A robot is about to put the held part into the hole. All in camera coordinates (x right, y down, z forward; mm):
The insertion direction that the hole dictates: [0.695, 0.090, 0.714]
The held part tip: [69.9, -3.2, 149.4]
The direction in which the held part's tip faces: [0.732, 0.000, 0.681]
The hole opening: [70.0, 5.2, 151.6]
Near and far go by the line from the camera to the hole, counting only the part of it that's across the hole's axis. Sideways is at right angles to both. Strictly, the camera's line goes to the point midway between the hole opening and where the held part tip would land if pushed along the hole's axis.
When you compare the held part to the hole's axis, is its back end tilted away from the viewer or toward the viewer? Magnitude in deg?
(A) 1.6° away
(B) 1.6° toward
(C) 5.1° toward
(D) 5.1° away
A
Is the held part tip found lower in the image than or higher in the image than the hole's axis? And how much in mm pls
8.4 mm higher
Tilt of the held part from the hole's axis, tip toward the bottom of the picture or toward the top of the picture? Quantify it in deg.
5.7° up
